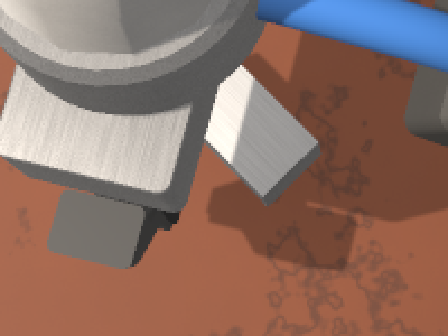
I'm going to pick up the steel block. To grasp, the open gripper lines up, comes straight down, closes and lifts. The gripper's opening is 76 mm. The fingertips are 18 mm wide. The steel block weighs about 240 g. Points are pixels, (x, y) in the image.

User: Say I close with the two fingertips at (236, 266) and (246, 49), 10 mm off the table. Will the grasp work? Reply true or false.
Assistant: true
